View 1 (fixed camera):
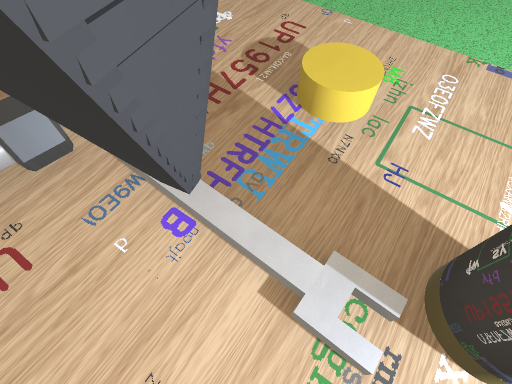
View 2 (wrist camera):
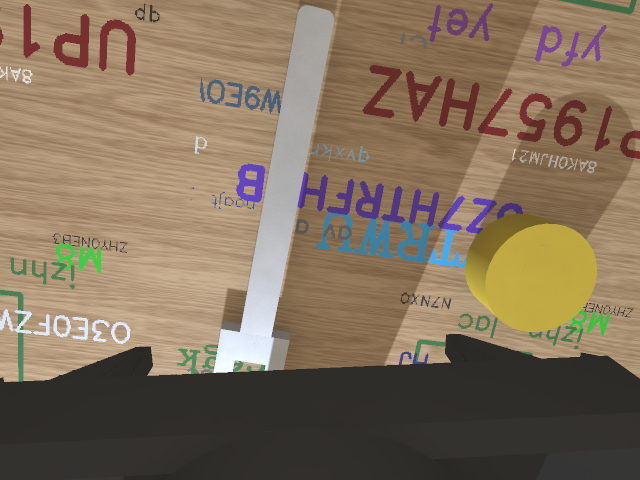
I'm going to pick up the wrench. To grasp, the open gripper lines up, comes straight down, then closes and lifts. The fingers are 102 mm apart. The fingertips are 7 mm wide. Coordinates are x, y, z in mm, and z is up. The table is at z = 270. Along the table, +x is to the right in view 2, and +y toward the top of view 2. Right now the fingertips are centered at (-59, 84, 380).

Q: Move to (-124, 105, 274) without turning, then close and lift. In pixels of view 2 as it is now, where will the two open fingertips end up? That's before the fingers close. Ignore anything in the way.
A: (90, 231) and (273, 226)

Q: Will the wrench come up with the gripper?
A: No

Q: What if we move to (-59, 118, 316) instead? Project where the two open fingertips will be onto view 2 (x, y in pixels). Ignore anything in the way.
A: (188, 222) and (405, 216)
